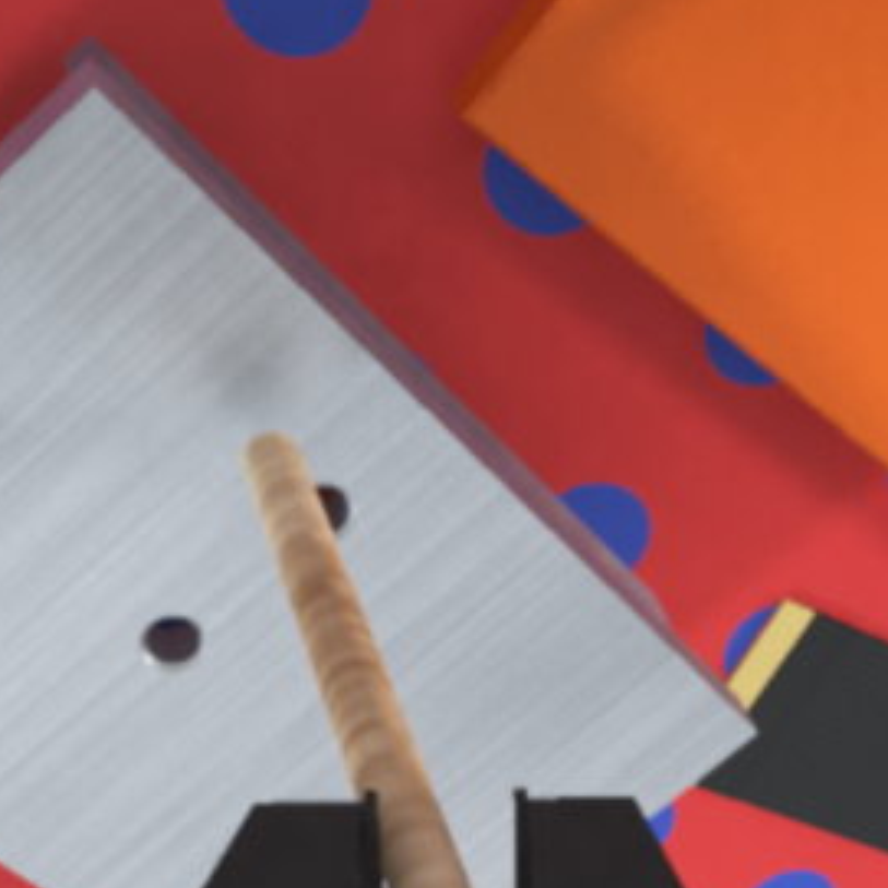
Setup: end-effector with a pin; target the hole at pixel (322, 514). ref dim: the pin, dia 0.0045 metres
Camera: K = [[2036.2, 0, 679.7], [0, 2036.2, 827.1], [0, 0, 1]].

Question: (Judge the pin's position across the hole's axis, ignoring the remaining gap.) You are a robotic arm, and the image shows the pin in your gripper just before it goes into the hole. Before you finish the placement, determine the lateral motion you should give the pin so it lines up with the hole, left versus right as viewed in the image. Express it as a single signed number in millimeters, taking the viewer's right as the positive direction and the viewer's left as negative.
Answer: +3 mm
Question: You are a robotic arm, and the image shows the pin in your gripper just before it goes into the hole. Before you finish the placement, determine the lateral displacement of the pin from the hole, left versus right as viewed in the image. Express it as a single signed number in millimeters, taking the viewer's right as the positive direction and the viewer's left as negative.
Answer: -3 mm
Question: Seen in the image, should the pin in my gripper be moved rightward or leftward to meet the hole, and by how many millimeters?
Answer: Rightward, 3 mm
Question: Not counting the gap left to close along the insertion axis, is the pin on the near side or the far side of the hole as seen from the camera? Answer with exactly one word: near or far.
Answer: near
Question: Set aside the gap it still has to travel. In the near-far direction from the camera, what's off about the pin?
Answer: It's too near the camera.
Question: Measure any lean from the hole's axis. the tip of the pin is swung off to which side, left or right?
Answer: left
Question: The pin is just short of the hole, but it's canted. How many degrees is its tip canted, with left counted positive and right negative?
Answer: +2°
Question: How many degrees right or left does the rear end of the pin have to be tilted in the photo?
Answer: 2° left.
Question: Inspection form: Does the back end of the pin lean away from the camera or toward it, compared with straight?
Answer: The back end leans 2° toward the camera.
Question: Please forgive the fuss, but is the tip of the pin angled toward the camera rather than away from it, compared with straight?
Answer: No
